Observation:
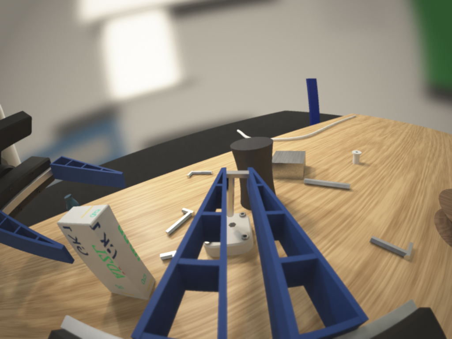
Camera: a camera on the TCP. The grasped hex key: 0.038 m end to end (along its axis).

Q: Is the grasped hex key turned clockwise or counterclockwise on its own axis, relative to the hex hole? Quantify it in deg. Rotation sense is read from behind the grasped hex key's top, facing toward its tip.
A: Hard to tell from this view: somewhere between 28 deg clockwise and 24 deg counterclockwise. A closer look or another angle would help.
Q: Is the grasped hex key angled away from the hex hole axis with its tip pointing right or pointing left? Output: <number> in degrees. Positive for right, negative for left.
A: -10
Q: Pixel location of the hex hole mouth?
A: (232, 224)
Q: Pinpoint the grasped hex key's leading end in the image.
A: (230, 215)
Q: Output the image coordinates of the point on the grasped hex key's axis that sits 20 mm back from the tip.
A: (230, 193)
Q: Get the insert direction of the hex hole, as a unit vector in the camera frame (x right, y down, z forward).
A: [0.18, 0.90, 0.39]
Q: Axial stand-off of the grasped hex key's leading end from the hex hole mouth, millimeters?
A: 10.5 mm
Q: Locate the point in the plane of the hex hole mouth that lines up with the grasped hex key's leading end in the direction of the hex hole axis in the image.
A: (232, 225)
